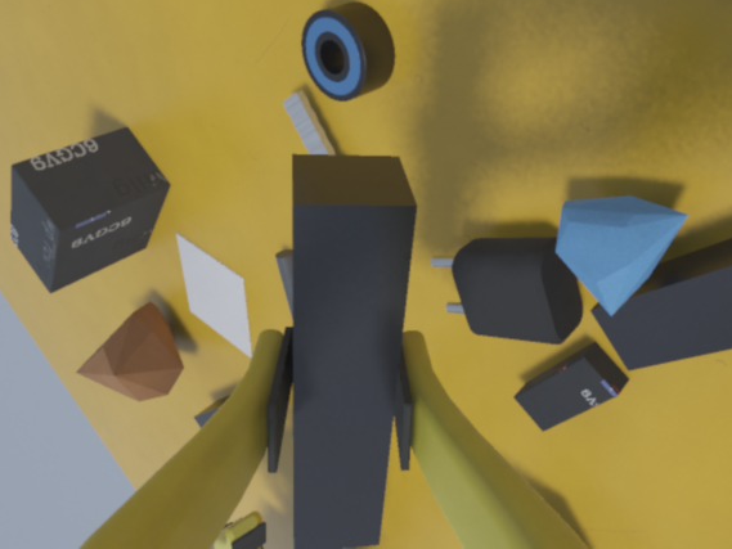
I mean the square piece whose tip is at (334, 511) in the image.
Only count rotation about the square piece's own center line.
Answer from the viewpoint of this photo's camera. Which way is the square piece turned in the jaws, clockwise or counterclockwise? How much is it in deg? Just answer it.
5 degrees counterclockwise
